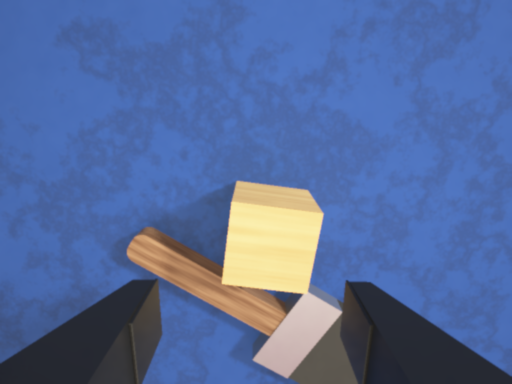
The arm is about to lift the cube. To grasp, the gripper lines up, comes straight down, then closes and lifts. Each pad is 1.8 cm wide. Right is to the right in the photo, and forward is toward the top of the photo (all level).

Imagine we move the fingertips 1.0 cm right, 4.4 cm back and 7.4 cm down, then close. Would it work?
No.
